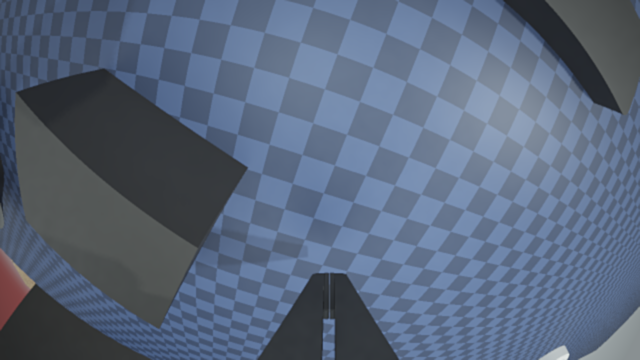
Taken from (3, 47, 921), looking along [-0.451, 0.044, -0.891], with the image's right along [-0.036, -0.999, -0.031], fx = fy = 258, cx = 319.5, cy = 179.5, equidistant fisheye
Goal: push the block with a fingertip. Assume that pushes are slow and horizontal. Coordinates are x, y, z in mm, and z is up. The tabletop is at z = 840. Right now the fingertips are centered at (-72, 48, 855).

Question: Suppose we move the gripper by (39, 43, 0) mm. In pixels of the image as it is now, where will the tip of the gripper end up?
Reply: (193, 189)

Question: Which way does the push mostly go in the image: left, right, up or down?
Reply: left

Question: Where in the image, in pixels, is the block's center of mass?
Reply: (114, 197)

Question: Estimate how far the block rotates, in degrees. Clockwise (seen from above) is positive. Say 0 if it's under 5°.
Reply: -16

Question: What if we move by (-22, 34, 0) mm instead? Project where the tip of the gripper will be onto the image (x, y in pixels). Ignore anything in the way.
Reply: (255, 306)

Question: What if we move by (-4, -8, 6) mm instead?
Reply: (349, 295)
